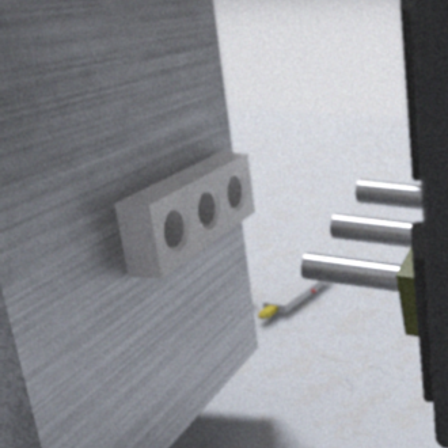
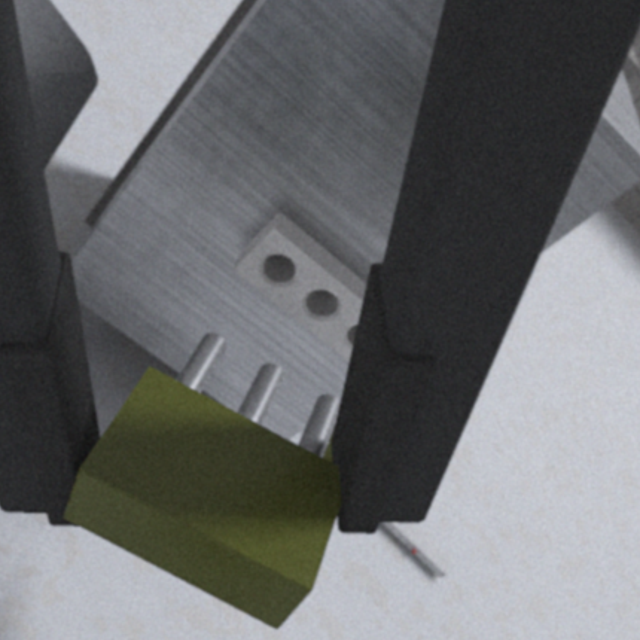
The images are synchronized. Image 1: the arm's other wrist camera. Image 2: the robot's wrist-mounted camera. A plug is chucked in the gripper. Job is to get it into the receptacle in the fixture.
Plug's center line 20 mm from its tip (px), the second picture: (236,444)
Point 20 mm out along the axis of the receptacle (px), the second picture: (307,364)
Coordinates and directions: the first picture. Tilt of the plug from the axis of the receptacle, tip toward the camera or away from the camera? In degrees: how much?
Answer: 5° away
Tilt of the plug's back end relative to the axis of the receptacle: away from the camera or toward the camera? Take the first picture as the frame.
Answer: Toward
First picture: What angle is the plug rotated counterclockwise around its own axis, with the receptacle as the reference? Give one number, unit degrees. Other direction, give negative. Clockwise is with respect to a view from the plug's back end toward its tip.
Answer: 17
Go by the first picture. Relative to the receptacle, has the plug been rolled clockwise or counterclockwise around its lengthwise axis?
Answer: Counterclockwise
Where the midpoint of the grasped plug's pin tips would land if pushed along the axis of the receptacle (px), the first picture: (191,220)
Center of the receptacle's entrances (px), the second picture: (321,305)
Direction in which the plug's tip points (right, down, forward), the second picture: [0.32, -0.64, 0.70]
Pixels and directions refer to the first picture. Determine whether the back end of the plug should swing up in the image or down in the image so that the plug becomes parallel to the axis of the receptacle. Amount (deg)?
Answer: 4° up
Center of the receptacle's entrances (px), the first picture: (209,209)
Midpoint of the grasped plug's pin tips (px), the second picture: (271,373)
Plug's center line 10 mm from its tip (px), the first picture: (385,232)
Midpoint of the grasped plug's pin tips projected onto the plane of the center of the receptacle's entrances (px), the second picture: (297,286)
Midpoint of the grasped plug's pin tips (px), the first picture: (335,226)
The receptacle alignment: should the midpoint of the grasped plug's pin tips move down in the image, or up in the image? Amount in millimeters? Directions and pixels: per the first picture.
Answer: 2.4 mm up
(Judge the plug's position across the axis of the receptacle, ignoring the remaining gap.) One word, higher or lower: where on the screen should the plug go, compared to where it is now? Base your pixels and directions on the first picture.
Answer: higher
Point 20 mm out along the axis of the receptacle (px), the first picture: (303,212)
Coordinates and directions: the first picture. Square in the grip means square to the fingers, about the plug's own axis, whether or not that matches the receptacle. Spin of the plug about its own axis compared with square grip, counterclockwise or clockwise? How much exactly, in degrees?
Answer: 19° clockwise
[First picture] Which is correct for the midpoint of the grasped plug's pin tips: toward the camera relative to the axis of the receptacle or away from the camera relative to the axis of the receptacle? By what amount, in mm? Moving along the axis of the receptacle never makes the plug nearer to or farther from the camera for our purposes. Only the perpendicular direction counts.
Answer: 6.4 mm toward
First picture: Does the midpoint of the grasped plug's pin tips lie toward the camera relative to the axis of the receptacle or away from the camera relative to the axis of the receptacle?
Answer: Toward
